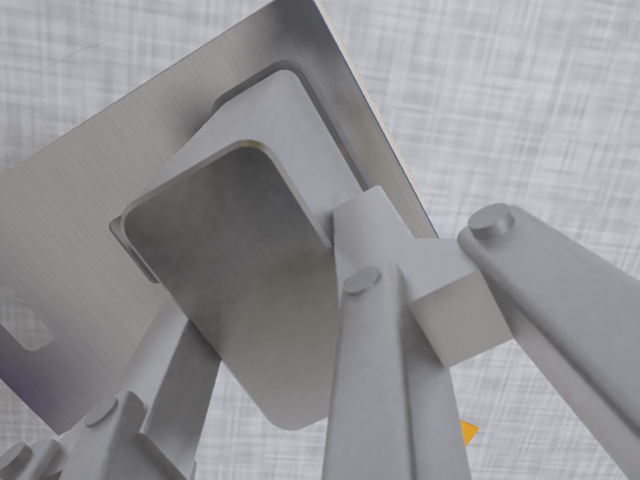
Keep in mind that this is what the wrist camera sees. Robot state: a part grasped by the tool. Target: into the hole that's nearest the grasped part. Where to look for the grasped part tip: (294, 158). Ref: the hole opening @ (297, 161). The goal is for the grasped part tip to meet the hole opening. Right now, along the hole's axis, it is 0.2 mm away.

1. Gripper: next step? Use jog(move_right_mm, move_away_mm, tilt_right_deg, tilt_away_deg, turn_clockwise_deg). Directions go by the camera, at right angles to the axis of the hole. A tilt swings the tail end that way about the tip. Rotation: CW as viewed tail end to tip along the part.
jog(1.0, 0.9, 0, 0, 0)
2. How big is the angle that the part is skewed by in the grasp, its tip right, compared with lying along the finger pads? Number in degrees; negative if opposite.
0
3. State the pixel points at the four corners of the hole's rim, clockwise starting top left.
(208, 111), (295, 58), (380, 208), (299, 251)
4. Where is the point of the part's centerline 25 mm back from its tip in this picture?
(290, 183)
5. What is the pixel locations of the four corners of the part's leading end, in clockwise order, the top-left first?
(217, 110), (289, 67), (366, 203), (299, 238)
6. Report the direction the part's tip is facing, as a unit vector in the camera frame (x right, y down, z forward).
[0.00, -0.40, 0.91]
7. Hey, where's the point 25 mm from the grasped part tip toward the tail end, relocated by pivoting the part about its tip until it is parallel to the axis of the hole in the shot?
(291, 183)
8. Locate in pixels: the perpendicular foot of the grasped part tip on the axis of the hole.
(297, 161)
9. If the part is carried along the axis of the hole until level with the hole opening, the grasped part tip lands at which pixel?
(294, 158)
